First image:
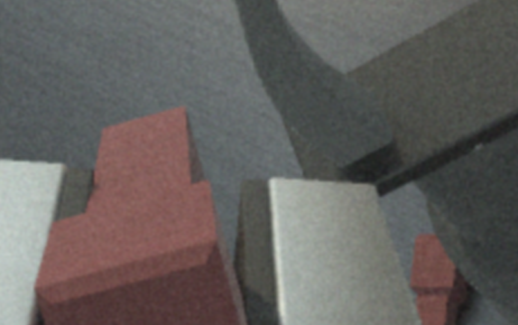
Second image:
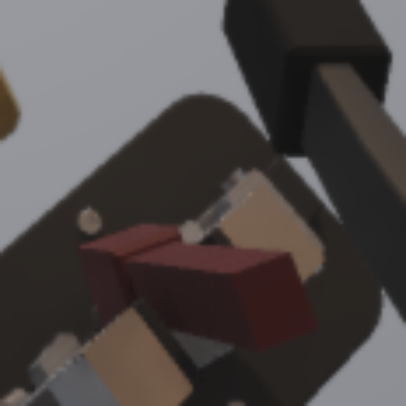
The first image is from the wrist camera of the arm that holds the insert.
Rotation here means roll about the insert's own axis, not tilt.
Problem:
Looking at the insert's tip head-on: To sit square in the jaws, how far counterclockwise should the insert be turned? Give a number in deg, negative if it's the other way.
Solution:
+19

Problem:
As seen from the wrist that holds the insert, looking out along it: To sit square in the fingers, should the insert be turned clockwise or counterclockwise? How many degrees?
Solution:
19° clockwise

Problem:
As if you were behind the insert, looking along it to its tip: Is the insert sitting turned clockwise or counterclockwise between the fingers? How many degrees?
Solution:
19° counterclockwise

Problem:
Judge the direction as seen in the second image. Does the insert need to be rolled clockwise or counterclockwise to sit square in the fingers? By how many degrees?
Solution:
19° counterclockwise

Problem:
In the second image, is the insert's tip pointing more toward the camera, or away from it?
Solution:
Toward
